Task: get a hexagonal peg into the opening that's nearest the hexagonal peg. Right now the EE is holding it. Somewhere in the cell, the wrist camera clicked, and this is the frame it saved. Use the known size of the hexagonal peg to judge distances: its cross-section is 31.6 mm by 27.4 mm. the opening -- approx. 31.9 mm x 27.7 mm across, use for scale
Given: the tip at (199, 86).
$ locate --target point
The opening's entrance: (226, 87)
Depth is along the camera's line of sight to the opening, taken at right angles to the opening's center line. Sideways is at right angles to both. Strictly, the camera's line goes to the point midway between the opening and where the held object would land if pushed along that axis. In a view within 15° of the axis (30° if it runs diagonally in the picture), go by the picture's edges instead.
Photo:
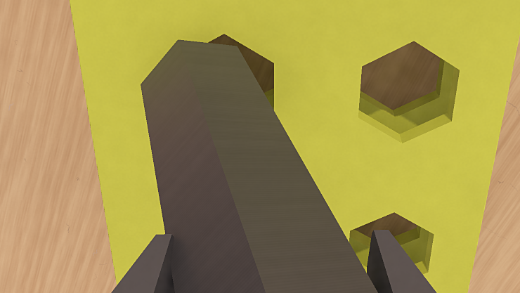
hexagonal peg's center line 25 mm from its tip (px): (217, 134)
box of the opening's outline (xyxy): [177, 36, 274, 133]
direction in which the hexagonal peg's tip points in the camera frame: [-0.35, -0.50, 0.79]
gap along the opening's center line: 5.8 mm
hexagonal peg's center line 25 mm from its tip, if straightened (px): (174, 124)
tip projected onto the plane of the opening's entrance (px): (204, 79)

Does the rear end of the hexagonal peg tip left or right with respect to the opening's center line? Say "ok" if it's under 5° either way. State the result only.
right

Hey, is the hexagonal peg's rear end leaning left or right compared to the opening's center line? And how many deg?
right, 23°

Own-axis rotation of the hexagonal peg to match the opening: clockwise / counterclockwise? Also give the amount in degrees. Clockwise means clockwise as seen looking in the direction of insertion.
clockwise, 18°

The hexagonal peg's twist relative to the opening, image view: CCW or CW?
CCW
